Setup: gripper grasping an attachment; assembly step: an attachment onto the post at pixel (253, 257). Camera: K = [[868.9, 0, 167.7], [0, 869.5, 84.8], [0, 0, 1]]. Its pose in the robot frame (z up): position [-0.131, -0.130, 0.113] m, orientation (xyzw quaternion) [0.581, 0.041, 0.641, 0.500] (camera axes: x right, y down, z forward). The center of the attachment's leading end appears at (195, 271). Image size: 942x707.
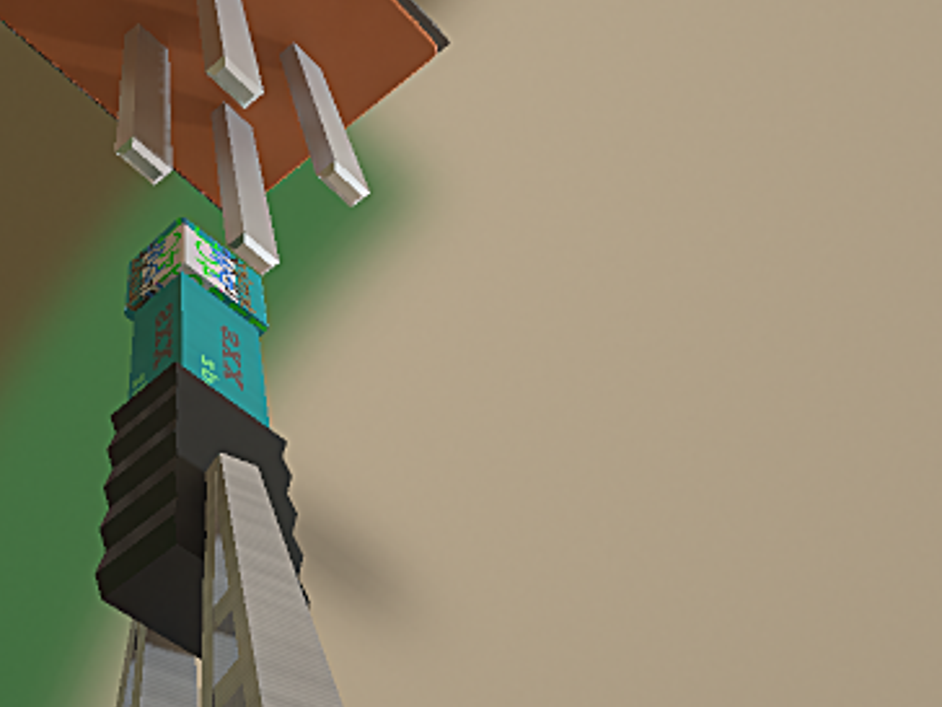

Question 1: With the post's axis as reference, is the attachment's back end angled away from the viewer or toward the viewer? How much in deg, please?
2 deg toward
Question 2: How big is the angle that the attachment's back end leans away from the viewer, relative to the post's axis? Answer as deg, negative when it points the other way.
-2
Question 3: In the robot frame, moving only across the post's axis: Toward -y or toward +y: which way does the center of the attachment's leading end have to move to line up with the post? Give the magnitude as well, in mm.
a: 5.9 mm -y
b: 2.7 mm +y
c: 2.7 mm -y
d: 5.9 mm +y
d
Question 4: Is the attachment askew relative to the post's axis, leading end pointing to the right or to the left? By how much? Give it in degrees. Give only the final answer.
1 deg right
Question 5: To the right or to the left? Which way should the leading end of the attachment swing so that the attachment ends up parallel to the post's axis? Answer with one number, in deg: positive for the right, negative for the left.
-1
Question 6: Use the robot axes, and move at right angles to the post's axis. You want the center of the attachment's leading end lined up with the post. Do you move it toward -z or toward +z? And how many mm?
10.7 mm +z
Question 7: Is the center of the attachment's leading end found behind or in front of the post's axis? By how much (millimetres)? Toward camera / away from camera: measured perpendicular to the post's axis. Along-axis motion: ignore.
4.7 mm in front
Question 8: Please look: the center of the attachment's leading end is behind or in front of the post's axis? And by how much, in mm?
4.7 mm in front
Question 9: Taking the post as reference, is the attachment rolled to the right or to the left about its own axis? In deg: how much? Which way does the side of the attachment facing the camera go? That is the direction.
3 deg left
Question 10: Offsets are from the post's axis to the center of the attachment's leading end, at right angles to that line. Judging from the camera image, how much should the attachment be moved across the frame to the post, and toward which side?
11.4 mm toward the right
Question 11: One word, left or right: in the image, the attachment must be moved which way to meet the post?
right
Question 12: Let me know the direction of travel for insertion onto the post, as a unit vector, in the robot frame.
[0.96, -0.26, 0.00]
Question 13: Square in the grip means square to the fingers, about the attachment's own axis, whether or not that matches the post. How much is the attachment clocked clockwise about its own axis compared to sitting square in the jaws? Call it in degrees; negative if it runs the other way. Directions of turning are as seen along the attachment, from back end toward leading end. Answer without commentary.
16
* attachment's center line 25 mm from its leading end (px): (197, 367)
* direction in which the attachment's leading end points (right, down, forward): [0.01, -0.42, 0.91]
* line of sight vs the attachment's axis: 37 deg
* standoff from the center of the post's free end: 8.2 mm
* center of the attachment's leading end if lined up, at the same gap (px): (258, 285)
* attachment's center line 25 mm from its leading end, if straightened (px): (201, 370)
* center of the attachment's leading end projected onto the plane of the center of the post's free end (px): (193, 244)
